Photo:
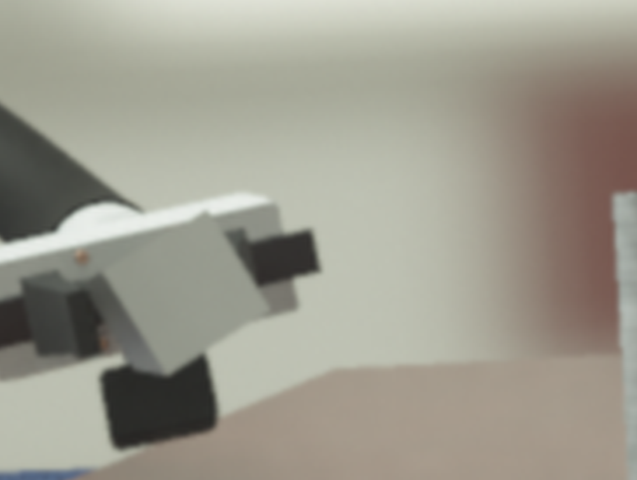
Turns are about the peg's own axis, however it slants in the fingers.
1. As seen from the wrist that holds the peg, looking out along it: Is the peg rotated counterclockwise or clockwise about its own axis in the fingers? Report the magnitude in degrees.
Clockwise, 18 degrees

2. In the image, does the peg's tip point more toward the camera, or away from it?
Toward

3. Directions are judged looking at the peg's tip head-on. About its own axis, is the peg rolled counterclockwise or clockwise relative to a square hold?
Counterclockwise

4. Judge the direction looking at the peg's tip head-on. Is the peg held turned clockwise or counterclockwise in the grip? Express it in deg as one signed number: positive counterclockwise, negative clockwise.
18
